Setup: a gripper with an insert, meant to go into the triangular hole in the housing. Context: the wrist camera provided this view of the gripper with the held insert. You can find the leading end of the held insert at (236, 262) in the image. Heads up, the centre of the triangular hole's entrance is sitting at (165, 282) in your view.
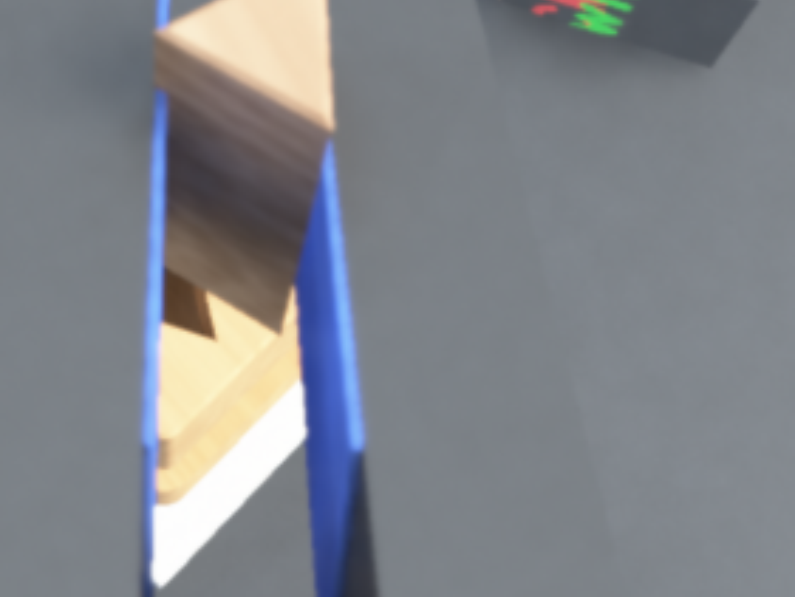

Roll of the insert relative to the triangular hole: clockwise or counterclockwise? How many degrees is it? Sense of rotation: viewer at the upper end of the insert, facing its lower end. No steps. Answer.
clockwise, 13°
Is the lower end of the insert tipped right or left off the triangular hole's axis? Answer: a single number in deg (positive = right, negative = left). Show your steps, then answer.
Lower end at (236, 262)
30 mm back along its center line: (255, 129)
If it were straight, that would be at (255, 129)
The difference has a component of 0.0 px right
At about 14.16 px/mm, that's 0.0 / 14.16 = 0.0 mm
Its upper end leans asin(0.0 / 30) = 0° that way
Answer: 0
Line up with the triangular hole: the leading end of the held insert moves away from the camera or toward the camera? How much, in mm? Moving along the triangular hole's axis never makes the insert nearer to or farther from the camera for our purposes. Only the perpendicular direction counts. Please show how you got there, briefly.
Lower end at (236, 262), triangular hole at (165, 282)
Gap along the axis ≈ 29.6 mm
Pushed straight in, it lands at (224, 352)
Its miss has a component of 64.7 px toward the camera
Scale that way ≈ 9.98 px/mm
Offset = 64.7 / 9.98 = 6.5 mm
Answer: away, 6.5 mm
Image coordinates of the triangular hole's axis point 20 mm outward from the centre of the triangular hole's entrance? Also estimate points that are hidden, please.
(166, 218)
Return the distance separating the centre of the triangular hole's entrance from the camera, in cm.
16.5 cm
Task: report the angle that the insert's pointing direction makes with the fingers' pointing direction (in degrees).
67°
